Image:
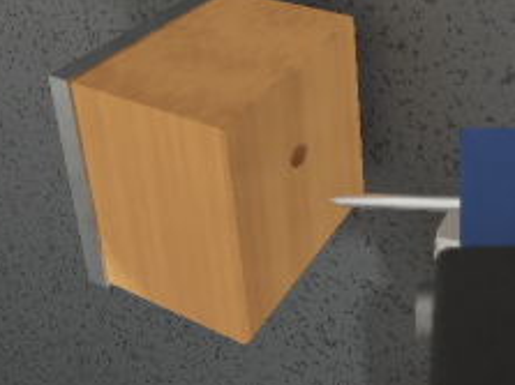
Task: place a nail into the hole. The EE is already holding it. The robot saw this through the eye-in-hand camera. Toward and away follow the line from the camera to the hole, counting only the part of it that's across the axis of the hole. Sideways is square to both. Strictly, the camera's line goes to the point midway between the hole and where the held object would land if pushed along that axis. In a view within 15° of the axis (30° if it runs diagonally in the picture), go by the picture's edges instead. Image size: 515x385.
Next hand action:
Swing the nail's tail end 12° toward the bottom of the picture and 13° further from the camera, pivoting on its leading end. Move the nail 6 mm toward the top of the picture and 11 mm further from the camera. Then guide it straight in.
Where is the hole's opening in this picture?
[299, 155]
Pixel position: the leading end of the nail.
[329, 199]
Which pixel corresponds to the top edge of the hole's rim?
[304, 142]
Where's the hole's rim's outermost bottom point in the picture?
[294, 168]
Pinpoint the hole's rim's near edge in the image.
[293, 153]
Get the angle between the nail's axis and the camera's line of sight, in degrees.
50°
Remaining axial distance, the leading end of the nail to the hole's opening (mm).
16 mm
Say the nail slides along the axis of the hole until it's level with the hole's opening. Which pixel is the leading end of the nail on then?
[258, 175]
